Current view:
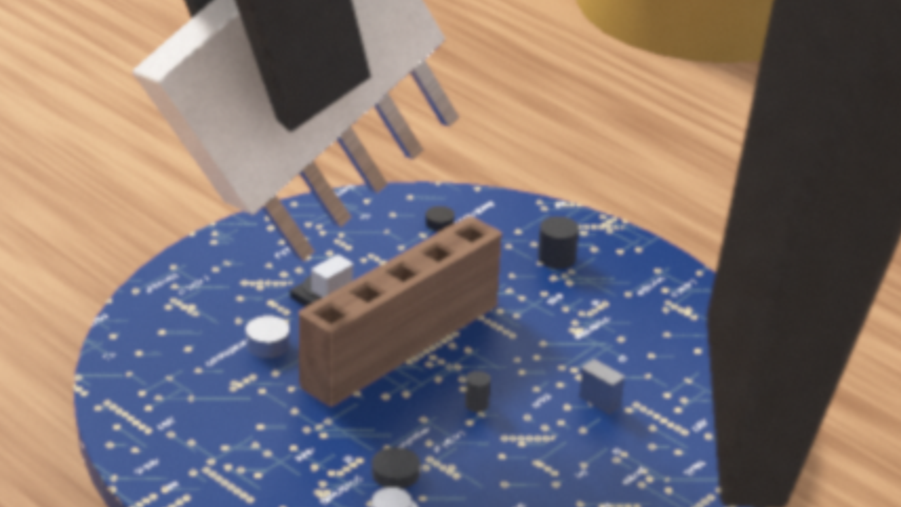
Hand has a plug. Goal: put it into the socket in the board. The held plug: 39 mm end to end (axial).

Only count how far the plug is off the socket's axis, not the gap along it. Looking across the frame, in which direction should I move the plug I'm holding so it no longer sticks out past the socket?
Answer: To the right.
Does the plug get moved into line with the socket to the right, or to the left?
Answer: right
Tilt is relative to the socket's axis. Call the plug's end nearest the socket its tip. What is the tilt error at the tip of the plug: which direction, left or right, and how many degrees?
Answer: Right, 30°
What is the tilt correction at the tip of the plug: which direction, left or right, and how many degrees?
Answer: Left, 30°
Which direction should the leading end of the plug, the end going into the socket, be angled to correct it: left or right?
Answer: left
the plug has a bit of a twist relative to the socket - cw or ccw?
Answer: cw
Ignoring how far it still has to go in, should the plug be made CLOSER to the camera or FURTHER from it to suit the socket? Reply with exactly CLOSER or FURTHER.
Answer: CLOSER
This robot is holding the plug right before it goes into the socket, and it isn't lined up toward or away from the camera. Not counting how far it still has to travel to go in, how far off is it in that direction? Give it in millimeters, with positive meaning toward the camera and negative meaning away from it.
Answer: -4.0 mm
